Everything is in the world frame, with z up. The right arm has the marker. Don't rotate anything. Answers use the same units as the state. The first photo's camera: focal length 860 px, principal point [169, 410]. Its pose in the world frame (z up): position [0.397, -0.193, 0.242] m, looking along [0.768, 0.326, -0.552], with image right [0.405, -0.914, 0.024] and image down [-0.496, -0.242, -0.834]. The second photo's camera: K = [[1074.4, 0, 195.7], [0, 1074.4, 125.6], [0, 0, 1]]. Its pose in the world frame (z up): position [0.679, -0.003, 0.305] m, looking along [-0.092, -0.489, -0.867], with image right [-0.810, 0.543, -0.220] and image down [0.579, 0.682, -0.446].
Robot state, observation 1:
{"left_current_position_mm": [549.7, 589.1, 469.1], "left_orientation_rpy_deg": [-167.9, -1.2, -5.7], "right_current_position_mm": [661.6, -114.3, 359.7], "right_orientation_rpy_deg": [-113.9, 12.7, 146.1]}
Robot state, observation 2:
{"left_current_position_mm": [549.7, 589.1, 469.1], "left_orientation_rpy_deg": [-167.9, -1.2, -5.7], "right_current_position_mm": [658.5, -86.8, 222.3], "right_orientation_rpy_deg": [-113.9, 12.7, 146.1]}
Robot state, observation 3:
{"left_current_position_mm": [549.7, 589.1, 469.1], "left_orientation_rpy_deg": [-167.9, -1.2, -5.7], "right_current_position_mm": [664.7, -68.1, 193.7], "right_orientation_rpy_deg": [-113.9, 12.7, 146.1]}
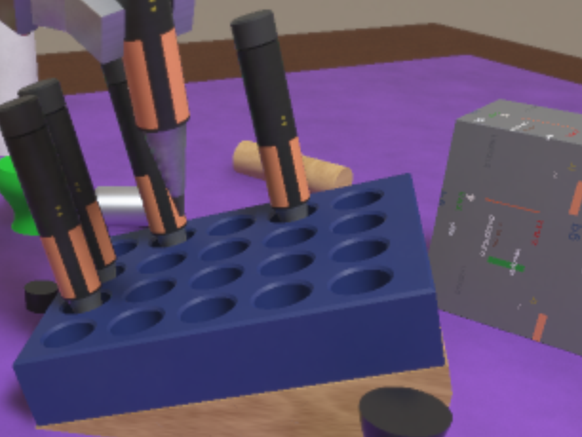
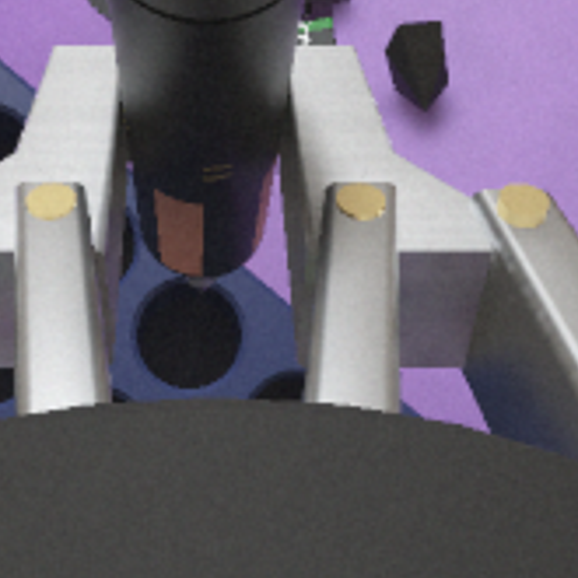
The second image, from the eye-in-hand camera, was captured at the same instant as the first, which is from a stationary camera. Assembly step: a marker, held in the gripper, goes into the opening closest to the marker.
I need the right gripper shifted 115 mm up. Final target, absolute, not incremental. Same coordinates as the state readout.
[664.7, -68.1, 308.7]
